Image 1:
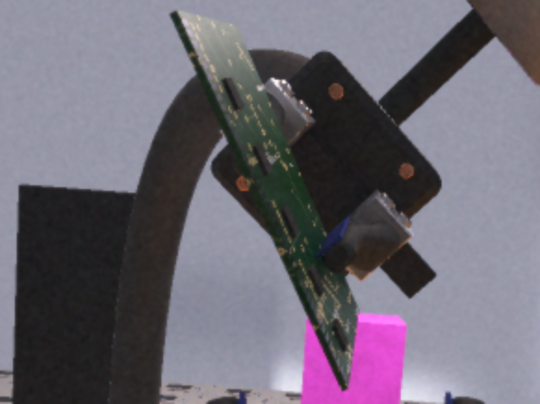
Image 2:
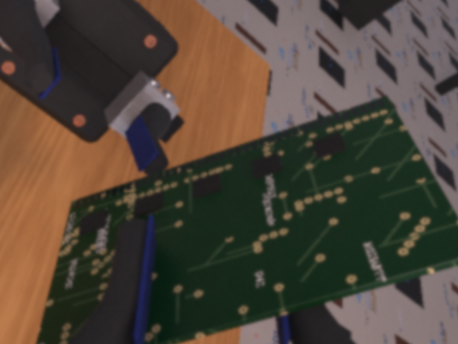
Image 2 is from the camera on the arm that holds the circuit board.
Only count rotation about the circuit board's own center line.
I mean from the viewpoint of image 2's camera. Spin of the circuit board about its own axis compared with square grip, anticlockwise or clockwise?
Anticlockwise

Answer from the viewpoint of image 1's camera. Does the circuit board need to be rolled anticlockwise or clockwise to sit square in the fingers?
Anticlockwise

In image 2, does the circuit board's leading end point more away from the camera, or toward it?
Away

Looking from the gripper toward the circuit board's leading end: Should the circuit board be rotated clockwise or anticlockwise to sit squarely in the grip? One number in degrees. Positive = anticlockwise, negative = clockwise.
-21
